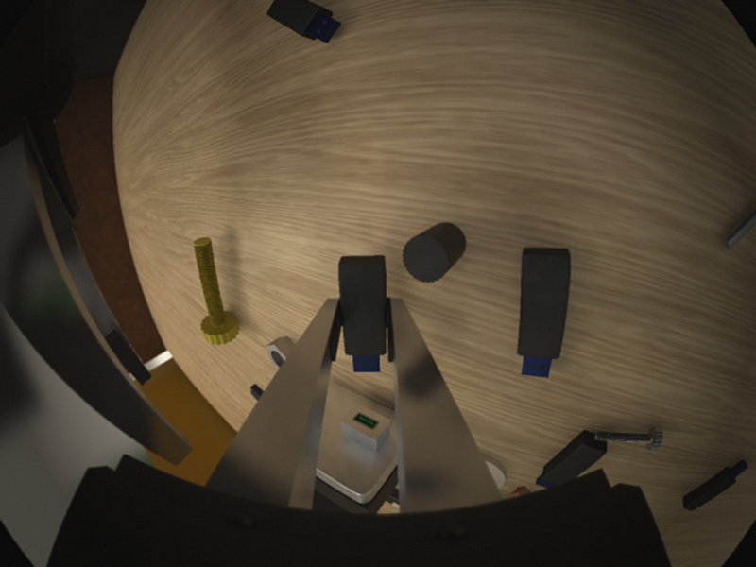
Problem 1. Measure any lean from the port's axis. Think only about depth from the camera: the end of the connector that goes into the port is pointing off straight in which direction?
Toward the camera
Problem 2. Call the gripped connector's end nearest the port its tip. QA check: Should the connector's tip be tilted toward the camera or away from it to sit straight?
The tip should be tilted 3° away from the camera.
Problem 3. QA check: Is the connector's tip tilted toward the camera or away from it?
The tip is tilted 3° toward the camera.
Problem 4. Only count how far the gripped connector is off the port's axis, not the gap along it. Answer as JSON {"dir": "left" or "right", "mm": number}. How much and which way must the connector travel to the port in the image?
{"dir": "left", "mm": 2.3}
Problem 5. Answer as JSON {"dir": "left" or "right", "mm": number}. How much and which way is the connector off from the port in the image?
{"dir": "right", "mm": 2.3}
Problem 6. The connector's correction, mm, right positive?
-2.3 mm
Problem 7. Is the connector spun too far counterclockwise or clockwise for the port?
Counterclockwise
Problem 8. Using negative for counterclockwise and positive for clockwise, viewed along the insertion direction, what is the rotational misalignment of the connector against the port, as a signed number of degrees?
-32°
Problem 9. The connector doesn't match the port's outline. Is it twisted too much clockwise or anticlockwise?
anticlockwise
